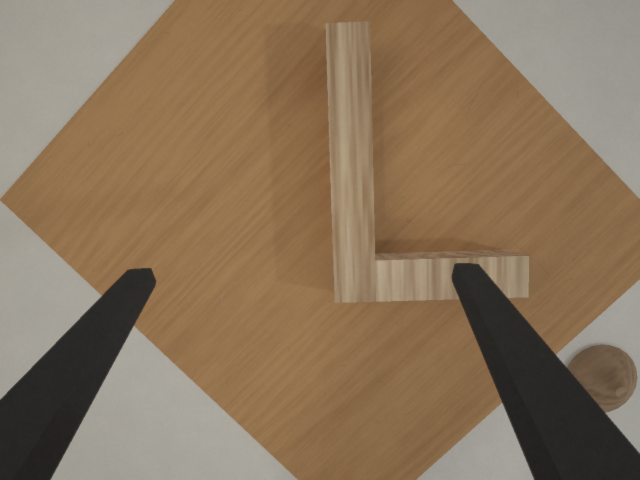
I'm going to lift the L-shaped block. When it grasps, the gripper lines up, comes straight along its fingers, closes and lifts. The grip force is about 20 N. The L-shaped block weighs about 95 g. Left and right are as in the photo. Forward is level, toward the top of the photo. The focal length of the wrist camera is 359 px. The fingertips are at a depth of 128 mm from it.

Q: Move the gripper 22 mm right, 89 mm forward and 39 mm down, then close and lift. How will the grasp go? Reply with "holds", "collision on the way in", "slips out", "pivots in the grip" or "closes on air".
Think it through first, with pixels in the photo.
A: Open fingertips: [237, 60] and [480, 52]
Their height above the table: 63 mm
Way in: clear.
Between the pads: nothing. They close 37 mm short of it.
Answer: closes on air

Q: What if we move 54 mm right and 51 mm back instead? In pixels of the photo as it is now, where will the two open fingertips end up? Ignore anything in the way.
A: [303, 410] and [597, 409]

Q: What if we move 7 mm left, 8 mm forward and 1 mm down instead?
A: [134, 252] and [431, 247]

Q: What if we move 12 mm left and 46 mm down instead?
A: [175, 256] and [394, 253]
